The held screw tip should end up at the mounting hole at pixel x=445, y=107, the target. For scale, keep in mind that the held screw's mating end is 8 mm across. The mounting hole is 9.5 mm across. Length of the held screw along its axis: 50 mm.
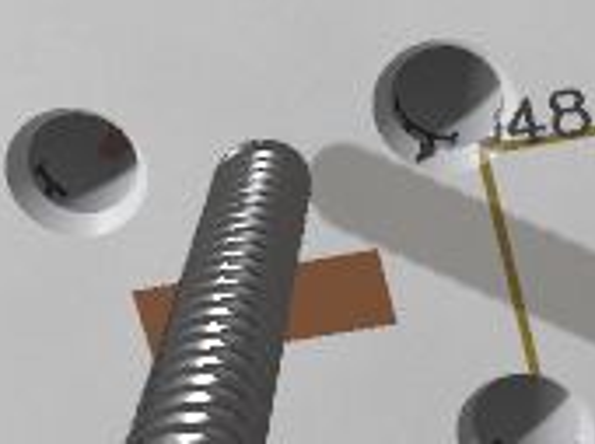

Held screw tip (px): [262, 183]
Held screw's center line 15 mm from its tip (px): [229, 315]
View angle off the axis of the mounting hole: 33.8 degrees
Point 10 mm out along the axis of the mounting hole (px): [430, 188]
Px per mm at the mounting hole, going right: 12.1
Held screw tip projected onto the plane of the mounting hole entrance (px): [276, 149]
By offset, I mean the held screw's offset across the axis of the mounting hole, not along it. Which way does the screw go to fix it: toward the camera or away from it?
Toward the camera, 7.9 mm.
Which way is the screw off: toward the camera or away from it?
Away from the camera, 7.9 mm.
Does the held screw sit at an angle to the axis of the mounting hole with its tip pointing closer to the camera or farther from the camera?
Farther
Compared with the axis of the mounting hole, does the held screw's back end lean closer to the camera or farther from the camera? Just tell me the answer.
Closer
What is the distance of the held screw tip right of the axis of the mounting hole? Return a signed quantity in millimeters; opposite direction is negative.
-12.4
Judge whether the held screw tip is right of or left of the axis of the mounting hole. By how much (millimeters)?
12.4 mm left
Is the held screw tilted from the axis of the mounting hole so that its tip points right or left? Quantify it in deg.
5.1 degrees left
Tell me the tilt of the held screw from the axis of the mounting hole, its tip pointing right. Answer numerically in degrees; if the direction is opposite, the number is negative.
-5.1
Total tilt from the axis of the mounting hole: 8.0 degrees
